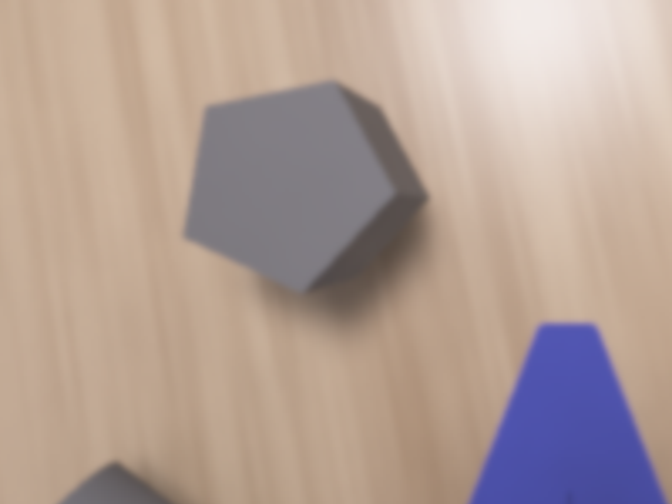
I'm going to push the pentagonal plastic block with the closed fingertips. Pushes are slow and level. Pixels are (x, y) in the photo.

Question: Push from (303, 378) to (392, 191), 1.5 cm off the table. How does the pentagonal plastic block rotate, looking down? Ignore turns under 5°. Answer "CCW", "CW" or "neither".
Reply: CCW

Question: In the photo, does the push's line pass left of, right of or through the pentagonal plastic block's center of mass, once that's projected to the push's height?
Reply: Right of it

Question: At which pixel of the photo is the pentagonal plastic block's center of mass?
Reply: (316, 184)

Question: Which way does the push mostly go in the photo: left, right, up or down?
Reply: up
